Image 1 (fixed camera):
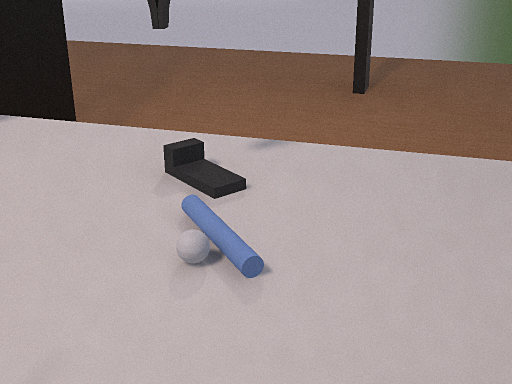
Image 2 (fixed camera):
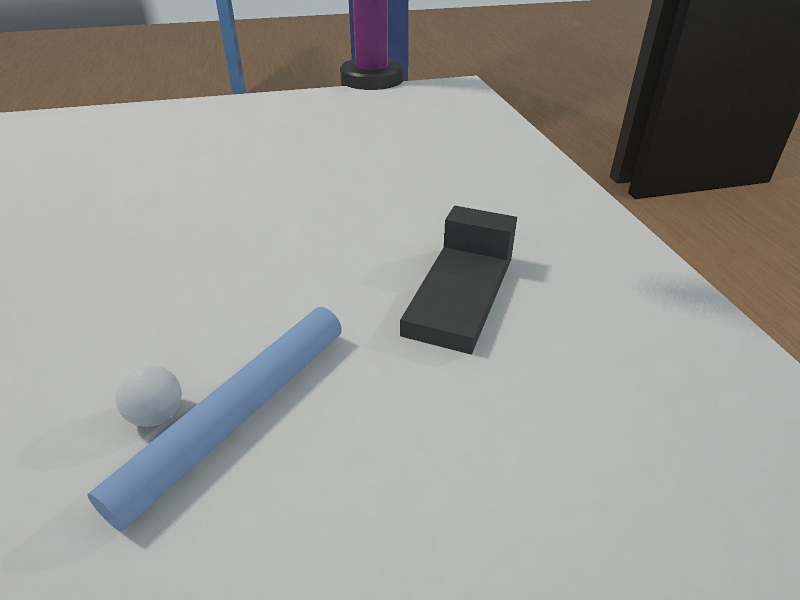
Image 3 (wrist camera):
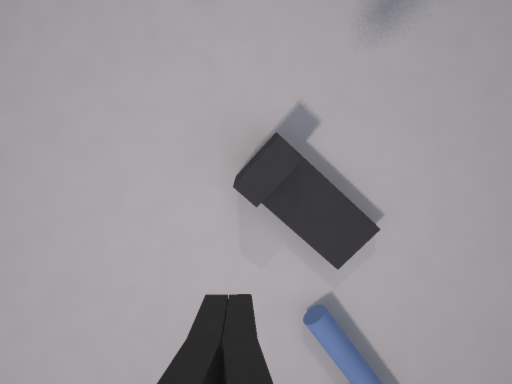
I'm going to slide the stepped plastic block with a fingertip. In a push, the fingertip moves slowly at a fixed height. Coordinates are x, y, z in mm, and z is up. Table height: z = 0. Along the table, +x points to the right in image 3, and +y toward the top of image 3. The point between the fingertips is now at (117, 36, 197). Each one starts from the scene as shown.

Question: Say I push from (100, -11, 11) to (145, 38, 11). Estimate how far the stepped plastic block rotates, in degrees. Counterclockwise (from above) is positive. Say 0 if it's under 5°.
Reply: -24

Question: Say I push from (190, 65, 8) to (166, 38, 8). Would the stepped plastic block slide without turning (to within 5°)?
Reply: Yes.

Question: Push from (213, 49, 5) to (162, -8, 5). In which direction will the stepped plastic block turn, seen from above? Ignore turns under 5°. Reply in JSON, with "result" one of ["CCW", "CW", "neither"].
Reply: {"result": "CW"}
